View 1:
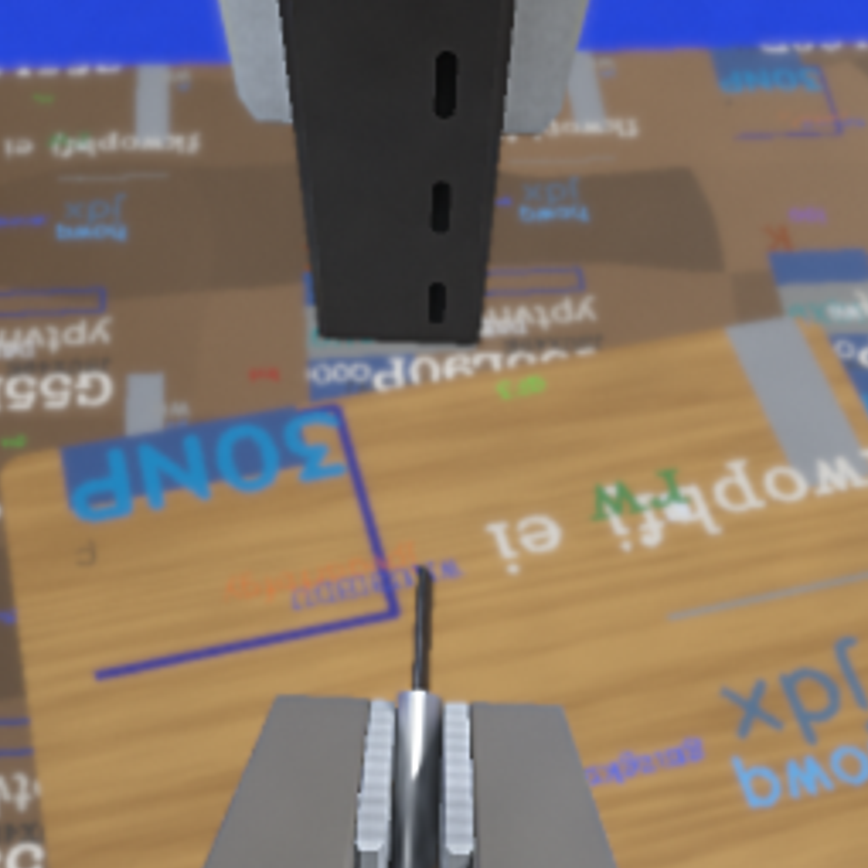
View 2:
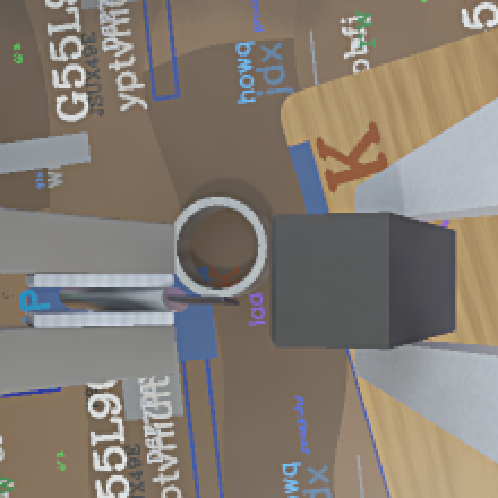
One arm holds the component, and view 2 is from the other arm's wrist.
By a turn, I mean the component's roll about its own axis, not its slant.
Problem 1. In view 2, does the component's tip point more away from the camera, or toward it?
Toward
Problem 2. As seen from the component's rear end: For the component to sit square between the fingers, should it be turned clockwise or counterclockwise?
Clockwise
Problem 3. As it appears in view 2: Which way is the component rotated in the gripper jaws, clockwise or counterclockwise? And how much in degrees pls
Clockwise, 11°
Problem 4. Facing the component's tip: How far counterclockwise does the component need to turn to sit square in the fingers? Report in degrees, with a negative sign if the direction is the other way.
11
